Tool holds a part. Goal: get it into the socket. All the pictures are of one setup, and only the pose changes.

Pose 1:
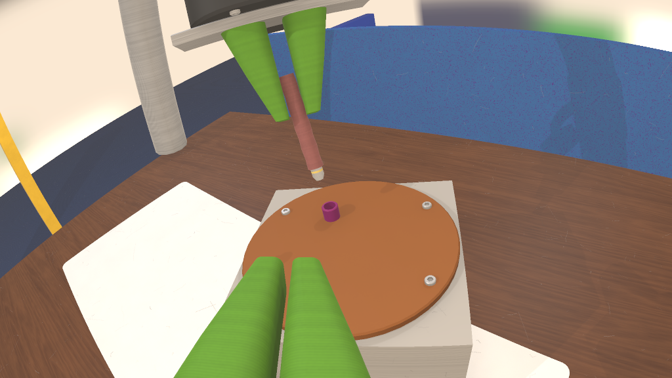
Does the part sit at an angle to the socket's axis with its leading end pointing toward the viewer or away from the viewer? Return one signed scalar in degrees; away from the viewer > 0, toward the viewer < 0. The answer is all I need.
-16.1
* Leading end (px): (319, 179)
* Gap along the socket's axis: 19.7 mm

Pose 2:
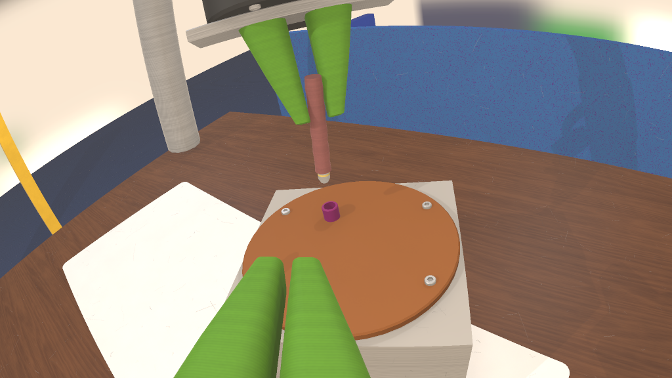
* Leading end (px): (324, 181)
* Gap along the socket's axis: 18.7 mm

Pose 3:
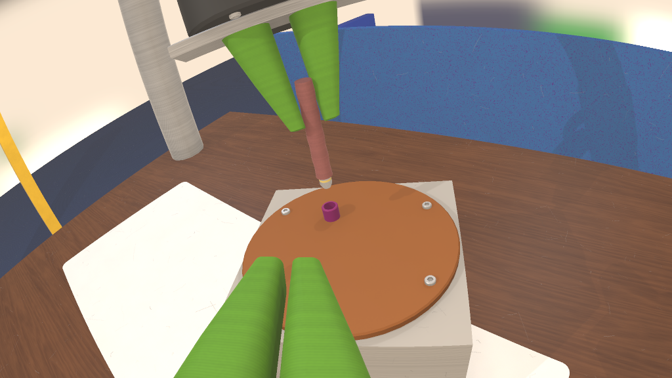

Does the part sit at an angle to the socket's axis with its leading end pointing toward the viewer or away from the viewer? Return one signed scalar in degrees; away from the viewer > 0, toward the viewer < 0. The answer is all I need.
0.0
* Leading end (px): (326, 186)
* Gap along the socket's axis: 19.7 mm

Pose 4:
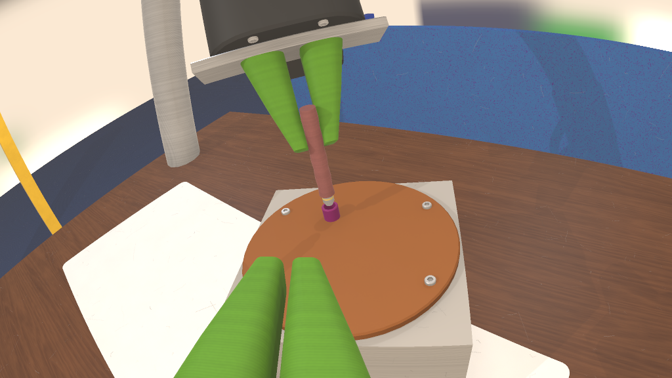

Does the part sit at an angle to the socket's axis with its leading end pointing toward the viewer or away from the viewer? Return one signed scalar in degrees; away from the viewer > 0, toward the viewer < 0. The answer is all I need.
0.2
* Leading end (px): (329, 203)
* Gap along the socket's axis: 4.0 mm

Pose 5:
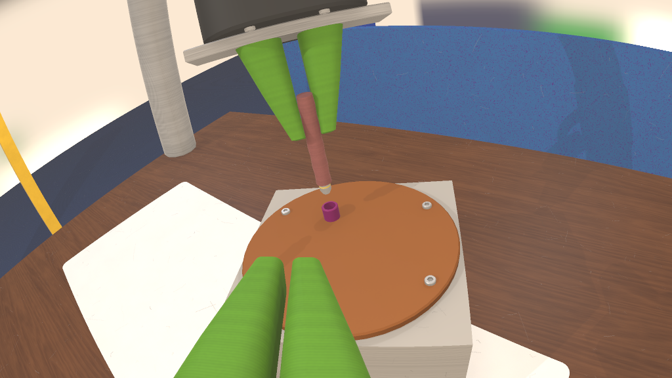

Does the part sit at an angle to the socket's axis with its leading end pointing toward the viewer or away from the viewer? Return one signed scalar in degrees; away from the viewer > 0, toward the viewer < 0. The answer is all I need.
0.0
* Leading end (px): (326, 192)
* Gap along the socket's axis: 9.4 mm

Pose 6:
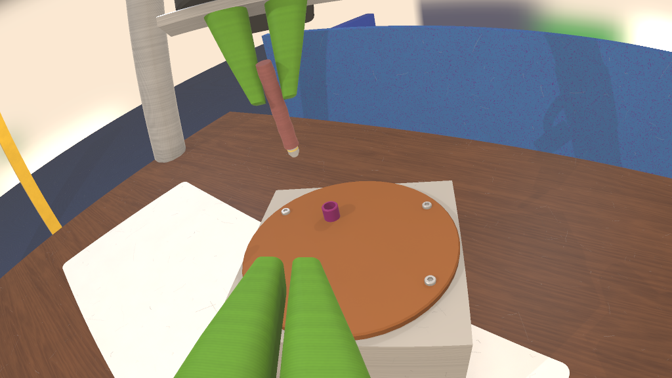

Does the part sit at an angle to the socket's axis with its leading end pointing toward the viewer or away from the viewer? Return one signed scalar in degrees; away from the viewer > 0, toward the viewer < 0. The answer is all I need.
6.3
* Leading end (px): (294, 155)
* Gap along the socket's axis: 27.6 mm

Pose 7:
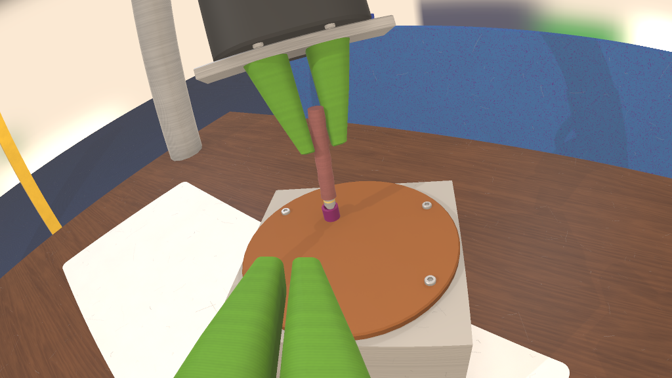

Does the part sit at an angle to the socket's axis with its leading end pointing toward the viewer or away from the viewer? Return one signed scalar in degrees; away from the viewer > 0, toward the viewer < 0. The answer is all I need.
-4.4
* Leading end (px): (330, 207)
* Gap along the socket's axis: 1.4 mm

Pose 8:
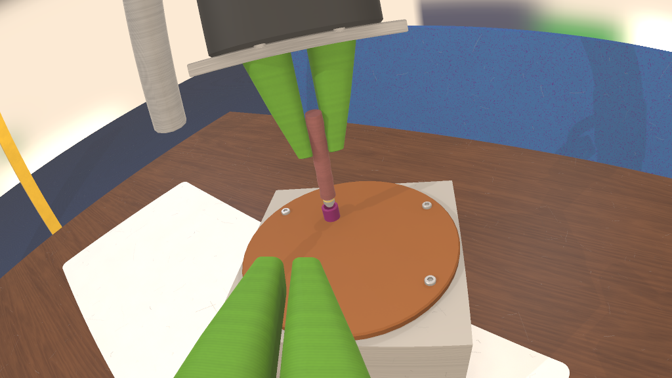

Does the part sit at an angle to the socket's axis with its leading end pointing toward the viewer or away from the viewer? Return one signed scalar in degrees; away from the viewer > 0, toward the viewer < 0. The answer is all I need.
5.8
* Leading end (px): (329, 204)
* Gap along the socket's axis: 2.9 mm
